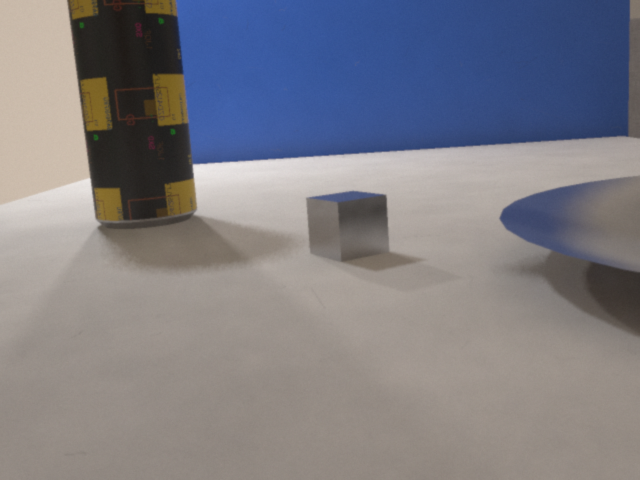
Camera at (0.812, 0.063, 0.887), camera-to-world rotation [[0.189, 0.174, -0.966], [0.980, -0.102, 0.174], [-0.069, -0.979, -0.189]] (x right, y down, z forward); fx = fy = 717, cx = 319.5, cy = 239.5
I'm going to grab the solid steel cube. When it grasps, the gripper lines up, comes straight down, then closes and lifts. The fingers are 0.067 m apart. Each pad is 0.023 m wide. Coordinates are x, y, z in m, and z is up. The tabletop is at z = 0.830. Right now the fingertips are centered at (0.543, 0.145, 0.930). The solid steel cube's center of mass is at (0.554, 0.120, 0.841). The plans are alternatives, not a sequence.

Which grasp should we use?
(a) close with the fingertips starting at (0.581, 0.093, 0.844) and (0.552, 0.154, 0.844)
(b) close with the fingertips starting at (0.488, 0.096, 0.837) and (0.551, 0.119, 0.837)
(a)
